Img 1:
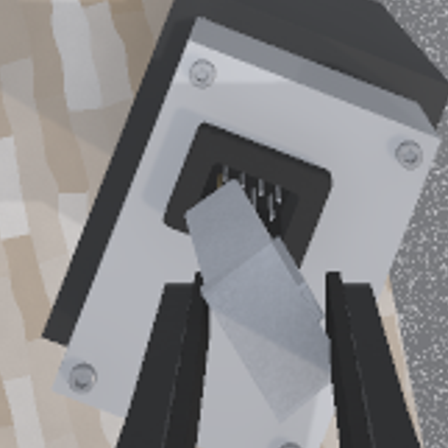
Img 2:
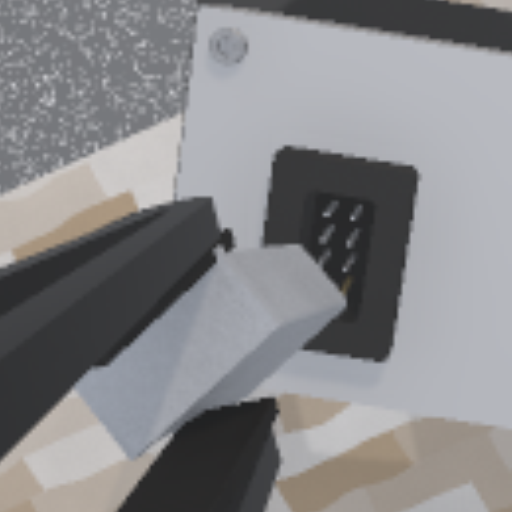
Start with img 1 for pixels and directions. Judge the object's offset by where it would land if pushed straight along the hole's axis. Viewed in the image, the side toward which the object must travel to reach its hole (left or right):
Right
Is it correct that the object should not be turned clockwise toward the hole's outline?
Yes
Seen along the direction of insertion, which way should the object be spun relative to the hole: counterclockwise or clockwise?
It should be spun counterclockwise.
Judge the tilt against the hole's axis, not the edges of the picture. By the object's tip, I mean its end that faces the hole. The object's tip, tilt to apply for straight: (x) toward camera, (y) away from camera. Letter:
x
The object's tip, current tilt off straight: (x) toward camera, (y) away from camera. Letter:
y
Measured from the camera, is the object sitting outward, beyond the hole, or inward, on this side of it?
Inward
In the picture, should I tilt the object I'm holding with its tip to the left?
No
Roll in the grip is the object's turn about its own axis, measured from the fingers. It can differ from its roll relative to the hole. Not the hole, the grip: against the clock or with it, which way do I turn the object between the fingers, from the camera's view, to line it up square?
with
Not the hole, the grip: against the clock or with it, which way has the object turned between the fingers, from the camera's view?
against
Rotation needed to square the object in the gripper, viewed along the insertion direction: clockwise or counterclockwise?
Clockwise
